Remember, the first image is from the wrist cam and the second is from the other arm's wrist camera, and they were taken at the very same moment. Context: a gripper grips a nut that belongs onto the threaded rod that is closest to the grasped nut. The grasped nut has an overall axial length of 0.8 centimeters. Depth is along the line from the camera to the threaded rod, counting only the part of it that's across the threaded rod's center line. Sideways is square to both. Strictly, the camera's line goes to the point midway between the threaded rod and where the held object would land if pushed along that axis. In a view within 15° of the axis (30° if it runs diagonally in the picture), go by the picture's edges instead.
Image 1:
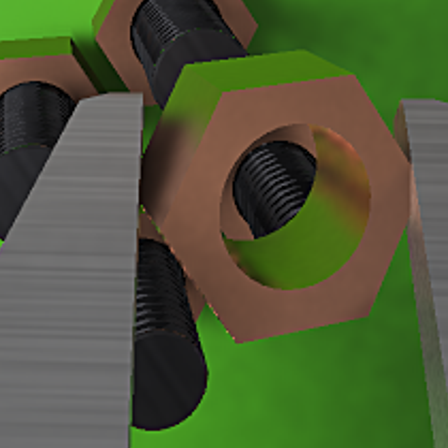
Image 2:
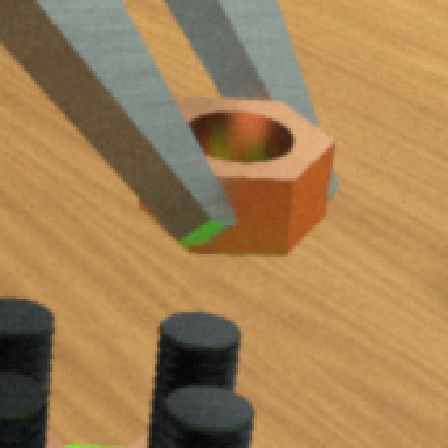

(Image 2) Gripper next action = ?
Tilt the nut's rear end 10° away from the camera, pivoting on its leading end. Then push it straight on.

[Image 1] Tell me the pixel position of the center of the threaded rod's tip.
(203,80)

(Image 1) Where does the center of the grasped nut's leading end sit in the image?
(249,166)

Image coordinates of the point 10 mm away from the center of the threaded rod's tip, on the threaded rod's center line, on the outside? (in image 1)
(222,114)

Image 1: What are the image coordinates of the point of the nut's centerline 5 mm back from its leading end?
(276,188)

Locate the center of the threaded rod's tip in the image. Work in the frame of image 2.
(209,405)

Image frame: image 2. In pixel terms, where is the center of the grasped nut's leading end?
(232,213)

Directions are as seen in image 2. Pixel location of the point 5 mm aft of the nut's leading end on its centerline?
(236,168)

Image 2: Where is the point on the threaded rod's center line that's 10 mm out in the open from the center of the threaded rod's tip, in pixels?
(220,319)

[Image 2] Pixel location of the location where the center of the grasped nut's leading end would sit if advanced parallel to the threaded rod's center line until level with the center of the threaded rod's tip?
(209,405)

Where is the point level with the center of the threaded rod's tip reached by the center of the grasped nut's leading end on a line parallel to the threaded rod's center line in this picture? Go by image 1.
(203,80)

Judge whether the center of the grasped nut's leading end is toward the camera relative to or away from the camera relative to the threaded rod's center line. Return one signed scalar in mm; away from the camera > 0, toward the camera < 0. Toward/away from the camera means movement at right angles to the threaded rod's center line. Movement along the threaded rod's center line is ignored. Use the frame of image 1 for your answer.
0.0
